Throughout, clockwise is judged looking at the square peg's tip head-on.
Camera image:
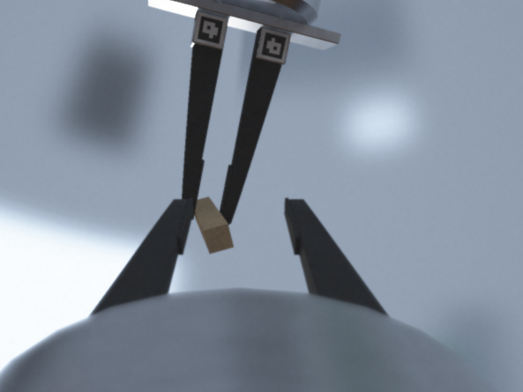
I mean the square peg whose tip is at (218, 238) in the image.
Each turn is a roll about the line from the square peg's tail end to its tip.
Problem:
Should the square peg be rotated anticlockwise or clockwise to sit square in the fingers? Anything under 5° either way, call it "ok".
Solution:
Clockwise
